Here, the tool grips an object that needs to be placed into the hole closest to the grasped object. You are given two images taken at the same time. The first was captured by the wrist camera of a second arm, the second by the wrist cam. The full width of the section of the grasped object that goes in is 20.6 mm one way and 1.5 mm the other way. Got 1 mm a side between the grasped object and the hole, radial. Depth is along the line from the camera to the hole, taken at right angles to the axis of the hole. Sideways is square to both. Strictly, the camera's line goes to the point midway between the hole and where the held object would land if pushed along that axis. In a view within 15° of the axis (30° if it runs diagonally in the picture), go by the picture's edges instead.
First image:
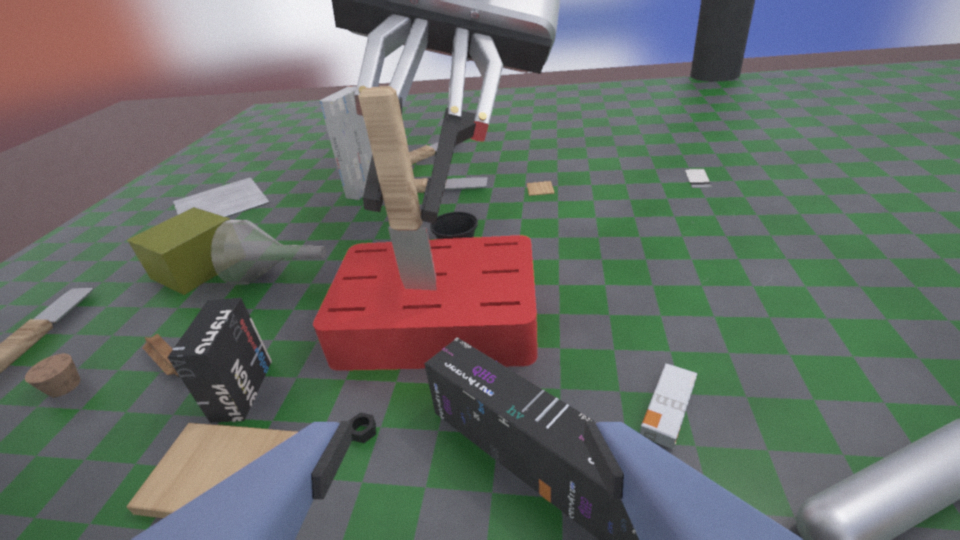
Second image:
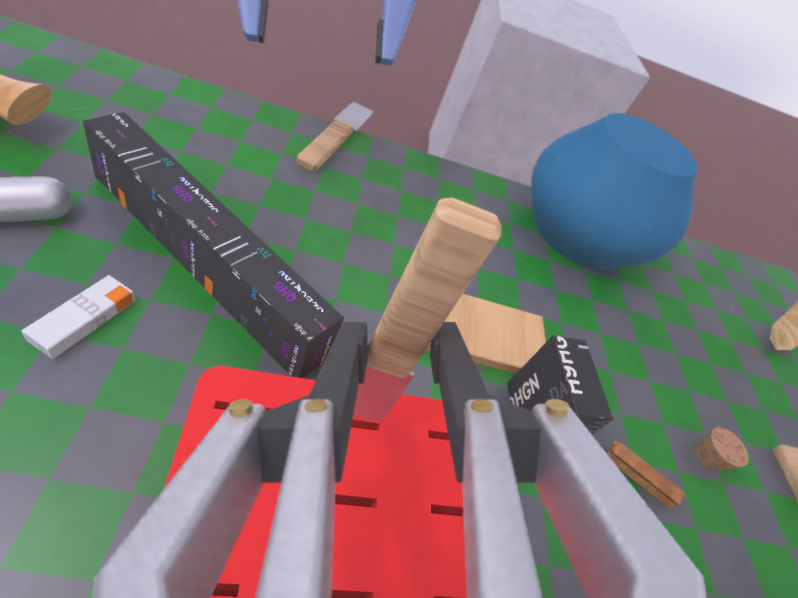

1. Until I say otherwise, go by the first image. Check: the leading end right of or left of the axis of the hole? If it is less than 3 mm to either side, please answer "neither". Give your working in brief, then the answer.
Leading end at (420, 289), hole at (421, 306)
Gap along the axis ≈ 11.3 mm
Pushed straight in, it lands at (423, 304)
Its miss has a component of 2.4 px right
Scale that way ≈ 1.76 px/mm
Offset = 2.4 / 1.76 = 1.4 mm
Answer: neither
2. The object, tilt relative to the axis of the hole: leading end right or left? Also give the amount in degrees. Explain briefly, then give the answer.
Leading end at (420, 289)
50 mm back along its center line: (403, 210)
If it were straight, that would be at (405, 210)
The difference has a component of 1.7 px left
At about 2.01 px/mm, that's 1.7 / 2.01 = 0.8 mm
Its top leans asin(0.8 / 50) = 1° that way, so its leading end points right
Answer: Right, 1°
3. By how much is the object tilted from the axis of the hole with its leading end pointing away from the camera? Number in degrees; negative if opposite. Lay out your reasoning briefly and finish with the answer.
If it were straight, the object would be seen about 54° from end-on
It's seen about 54° from end-on
Its top leans 54 - 54 = 0°
Answer: 0
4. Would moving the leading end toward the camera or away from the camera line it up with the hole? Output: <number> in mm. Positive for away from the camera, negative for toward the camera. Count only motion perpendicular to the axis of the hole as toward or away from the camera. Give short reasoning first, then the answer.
The first image: leading end at (420, 289), hole at (421, 306)
The second image: leading end at (357, 415), hole at (353, 423)
Let g be the gap along the axis, d the offset away from the first image's camera, and s the offset to the right in the first image
s ≈ 1.4 mm
In the first image it looks 9.6 mm out along the axis: 0.78 g + 0.62 d = 9.6
In the second image it looks 3.5 mm out along the axis: 0.46 g - 0.71 d - 0.54 s = 3.5
Solving: g = 11.3 mm, d = 1.3 mm
Answer: -1.3
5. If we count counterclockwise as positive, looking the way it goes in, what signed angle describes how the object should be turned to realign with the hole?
10°
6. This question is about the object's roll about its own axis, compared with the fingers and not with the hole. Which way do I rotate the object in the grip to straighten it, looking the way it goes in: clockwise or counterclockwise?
counterclockwise
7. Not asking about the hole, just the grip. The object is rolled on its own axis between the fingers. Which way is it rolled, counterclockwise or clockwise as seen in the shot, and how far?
Clockwise, 11°
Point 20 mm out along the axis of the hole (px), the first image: (416, 278)
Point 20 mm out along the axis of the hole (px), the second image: (364, 401)
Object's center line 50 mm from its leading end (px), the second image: (395, 348)
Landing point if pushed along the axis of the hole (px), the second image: (350, 426)
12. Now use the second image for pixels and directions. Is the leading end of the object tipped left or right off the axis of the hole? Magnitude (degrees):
Left, 1°
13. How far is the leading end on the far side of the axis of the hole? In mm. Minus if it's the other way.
-1.9
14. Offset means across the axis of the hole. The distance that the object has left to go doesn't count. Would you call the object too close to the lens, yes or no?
Yes
